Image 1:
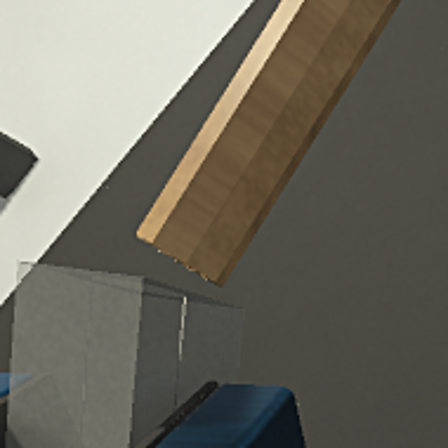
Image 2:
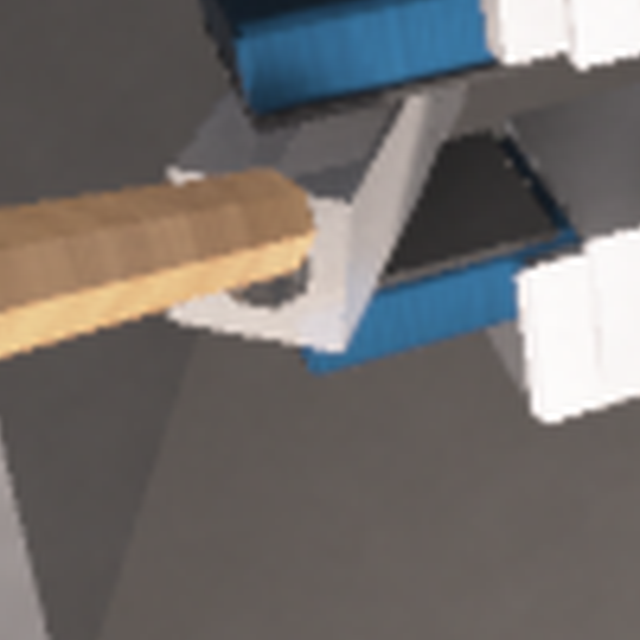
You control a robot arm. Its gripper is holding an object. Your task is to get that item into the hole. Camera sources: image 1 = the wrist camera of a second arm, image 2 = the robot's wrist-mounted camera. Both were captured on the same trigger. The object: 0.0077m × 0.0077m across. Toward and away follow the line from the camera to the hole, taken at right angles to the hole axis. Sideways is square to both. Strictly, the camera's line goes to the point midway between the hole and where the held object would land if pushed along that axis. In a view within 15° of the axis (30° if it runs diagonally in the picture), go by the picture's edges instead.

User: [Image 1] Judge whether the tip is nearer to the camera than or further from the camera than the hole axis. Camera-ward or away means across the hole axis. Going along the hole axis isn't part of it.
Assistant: nearer
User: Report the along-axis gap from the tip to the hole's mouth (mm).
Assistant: 2.7 mm
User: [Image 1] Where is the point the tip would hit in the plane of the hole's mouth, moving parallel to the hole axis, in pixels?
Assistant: (177, 290)
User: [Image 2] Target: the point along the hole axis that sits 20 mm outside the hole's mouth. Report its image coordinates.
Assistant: (168, 411)
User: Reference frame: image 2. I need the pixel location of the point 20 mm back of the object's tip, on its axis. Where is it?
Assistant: (128, 253)
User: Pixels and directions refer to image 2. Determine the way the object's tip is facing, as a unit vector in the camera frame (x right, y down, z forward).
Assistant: [0.16, -0.19, 0.97]
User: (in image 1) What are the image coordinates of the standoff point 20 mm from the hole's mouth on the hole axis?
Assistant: (158, 84)
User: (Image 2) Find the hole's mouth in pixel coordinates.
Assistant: (258, 263)
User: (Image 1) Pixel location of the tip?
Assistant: (180, 263)
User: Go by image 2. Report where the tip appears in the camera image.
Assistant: (265, 222)
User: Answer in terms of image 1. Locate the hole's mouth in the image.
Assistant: (140, 287)
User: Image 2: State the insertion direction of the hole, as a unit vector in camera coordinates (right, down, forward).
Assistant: [0.06, -0.56, 0.83]
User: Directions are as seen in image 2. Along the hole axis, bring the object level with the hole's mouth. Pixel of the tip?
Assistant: (276, 205)
